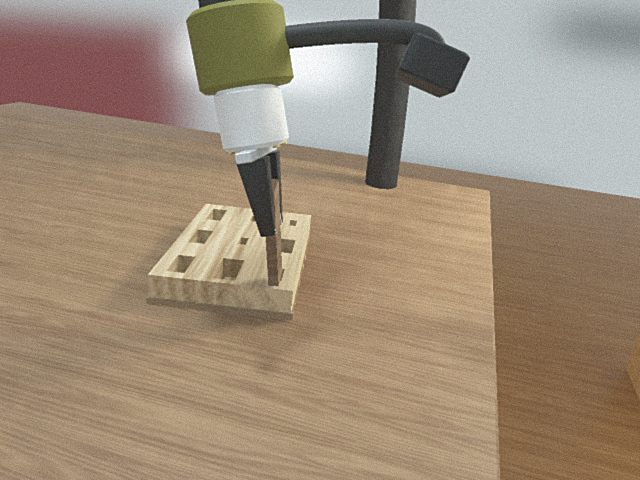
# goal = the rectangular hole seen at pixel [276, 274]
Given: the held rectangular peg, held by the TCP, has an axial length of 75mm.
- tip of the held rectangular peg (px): (275, 278)
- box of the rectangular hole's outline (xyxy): [267, 267, 284, 281]
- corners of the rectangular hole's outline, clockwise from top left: (272, 267), (284, 268), (281, 281), (267, 279)
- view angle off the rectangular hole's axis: 64°
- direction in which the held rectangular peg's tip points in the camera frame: [0.00, 0.84, 0.54]
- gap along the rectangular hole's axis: 4 mm
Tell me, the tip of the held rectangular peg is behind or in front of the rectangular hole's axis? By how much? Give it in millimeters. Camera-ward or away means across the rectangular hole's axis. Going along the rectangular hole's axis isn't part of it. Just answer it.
15 mm in front
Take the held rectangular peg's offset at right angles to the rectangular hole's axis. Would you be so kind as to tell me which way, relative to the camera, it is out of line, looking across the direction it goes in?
Toward the camera
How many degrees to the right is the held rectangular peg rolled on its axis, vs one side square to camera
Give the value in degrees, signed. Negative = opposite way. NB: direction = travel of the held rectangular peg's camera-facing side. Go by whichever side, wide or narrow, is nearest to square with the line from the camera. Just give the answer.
-11
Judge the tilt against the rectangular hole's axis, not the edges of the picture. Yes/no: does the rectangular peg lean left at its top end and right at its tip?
yes
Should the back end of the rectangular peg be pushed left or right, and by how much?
Right, 5°
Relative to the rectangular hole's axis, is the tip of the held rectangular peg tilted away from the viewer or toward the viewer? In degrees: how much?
10° away
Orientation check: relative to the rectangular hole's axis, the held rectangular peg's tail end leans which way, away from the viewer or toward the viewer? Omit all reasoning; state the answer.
toward
